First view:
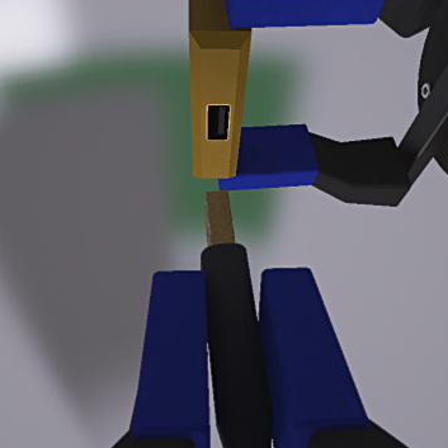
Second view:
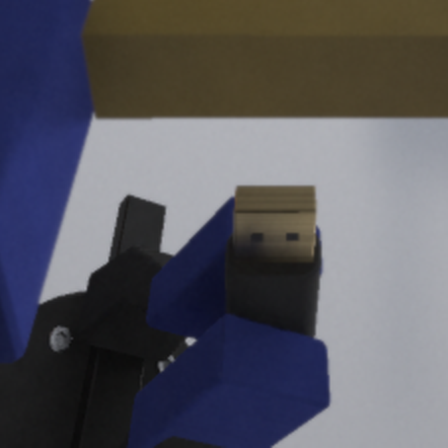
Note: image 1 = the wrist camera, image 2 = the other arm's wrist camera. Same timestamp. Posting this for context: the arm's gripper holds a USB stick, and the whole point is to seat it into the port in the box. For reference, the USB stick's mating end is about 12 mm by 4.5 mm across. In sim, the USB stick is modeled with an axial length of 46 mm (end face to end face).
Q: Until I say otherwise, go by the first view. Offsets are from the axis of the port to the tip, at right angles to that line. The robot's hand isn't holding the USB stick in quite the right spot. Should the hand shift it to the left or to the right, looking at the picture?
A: It should shift it to the right.
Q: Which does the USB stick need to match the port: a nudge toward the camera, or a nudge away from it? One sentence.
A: It needs a nudge away from the camera.
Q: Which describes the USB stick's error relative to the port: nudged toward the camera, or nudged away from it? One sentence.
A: It's nudged toward the camera.
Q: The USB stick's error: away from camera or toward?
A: Toward the camera.
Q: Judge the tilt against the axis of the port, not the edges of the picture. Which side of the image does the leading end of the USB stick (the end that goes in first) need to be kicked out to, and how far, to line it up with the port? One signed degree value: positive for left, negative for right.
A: -4°
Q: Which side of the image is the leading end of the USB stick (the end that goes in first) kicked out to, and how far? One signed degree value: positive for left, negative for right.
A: 4°
